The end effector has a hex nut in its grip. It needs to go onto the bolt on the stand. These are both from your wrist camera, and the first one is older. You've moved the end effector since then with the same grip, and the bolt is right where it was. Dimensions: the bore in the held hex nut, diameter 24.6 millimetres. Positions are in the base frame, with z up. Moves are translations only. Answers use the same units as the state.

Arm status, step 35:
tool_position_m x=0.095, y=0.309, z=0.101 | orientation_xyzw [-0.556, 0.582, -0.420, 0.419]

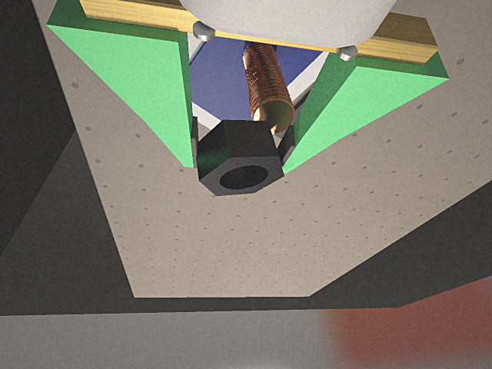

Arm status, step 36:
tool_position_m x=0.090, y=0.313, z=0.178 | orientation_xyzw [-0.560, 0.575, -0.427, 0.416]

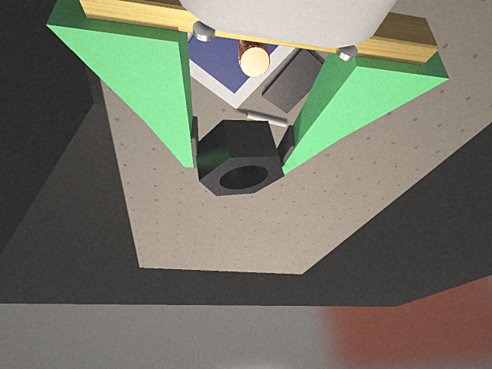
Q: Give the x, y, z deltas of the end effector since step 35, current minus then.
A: x=-0.005, y=0.004, z=0.077
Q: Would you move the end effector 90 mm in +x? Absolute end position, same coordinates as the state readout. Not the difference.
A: x=0.180, y=0.313, z=0.178
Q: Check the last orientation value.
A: [-0.560, 0.575, -0.427, 0.416]
